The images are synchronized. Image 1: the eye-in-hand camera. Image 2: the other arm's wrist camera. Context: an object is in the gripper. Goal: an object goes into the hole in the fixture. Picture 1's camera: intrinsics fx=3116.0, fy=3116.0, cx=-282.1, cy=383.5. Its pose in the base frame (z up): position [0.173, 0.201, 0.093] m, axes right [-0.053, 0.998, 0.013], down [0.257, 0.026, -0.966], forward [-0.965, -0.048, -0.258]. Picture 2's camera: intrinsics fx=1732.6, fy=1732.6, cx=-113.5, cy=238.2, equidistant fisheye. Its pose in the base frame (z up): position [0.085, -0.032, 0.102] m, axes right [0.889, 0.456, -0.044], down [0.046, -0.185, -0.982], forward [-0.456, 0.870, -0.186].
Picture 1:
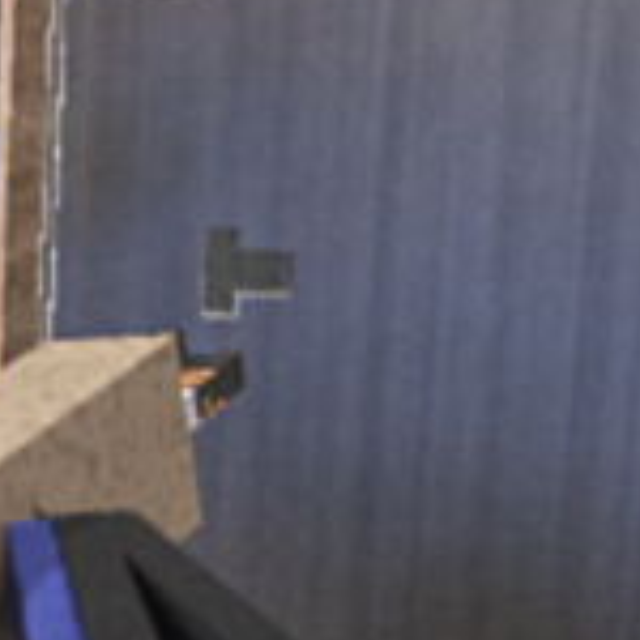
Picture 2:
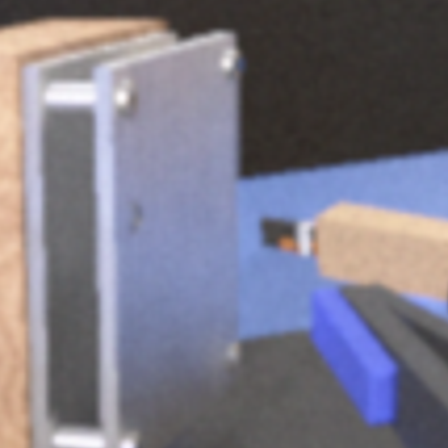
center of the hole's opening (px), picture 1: (247, 273)
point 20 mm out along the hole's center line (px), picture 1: (290, 359)
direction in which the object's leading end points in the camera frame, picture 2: [-0.62, -0.15, 0.77]
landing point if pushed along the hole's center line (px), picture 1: (166, 270)
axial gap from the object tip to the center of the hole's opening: 2.3 cm
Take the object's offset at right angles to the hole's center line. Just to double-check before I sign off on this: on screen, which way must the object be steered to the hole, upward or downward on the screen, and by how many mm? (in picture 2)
Upward, 1 mm
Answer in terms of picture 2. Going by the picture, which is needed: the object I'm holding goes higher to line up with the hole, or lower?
higher
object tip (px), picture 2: (269, 227)
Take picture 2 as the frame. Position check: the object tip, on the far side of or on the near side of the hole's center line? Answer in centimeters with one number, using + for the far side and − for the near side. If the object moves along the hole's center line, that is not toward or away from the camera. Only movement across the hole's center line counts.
-0.5
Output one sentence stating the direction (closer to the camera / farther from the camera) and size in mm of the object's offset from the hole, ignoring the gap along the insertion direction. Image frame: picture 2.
The object is 5 mm closer to the camera.
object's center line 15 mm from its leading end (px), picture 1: (98, 450)
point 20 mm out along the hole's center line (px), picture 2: (259, 221)
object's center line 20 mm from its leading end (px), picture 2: (376, 247)
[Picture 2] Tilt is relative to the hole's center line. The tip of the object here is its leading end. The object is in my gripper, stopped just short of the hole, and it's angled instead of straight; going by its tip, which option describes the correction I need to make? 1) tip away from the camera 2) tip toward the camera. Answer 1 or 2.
2
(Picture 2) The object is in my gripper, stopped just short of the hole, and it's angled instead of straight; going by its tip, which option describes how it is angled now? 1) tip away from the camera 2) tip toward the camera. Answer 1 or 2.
1
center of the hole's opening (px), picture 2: (137, 216)
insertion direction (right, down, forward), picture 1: [0.05, -0.26, 0.97]
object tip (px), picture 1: (204, 370)
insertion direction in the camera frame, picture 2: [-0.89, -0.05, 0.46]
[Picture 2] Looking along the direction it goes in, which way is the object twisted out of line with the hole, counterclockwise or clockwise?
It's twisted 11° counterclockwise out of line.
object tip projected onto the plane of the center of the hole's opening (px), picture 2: (127, 221)
